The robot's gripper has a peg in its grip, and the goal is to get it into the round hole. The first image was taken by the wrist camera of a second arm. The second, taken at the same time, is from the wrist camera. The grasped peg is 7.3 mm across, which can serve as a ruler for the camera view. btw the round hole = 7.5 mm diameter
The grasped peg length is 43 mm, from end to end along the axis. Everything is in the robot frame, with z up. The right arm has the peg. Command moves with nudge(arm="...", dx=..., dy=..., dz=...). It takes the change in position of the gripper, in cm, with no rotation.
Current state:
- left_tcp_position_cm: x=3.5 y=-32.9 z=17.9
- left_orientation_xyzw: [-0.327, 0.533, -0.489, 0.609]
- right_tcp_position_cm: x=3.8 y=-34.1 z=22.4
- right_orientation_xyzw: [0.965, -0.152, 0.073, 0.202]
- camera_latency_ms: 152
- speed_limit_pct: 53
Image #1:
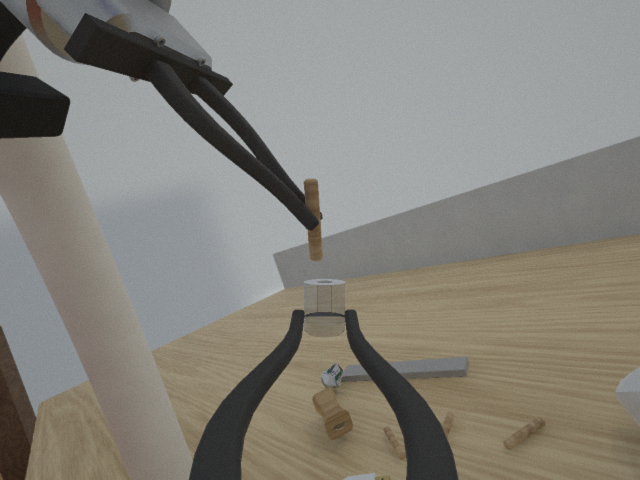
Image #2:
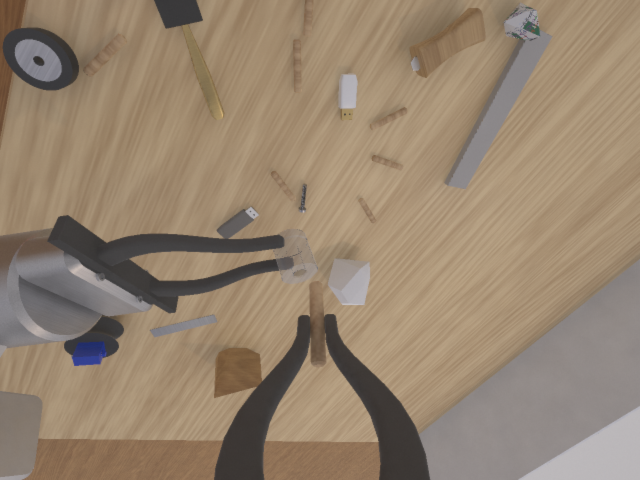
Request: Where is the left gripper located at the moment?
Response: x=3.5 y=-32.9 z=17.9

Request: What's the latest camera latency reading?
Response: 152 ms
